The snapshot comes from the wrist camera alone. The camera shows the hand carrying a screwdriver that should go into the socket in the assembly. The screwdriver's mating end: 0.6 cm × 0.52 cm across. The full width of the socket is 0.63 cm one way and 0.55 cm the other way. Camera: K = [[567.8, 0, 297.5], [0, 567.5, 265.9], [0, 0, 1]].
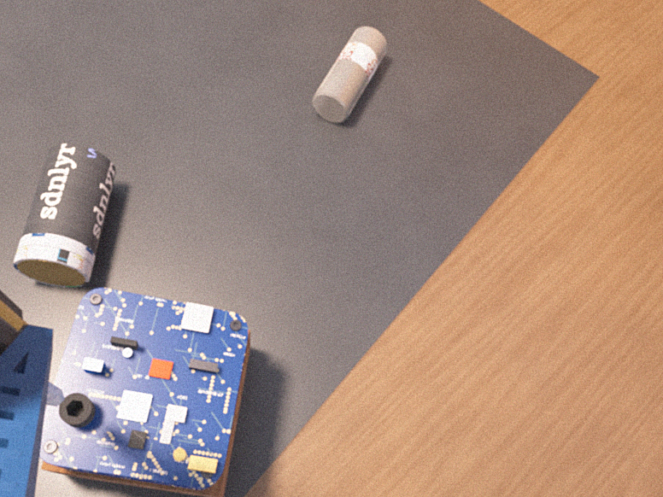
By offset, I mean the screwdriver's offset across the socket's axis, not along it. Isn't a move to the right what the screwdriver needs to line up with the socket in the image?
Yes
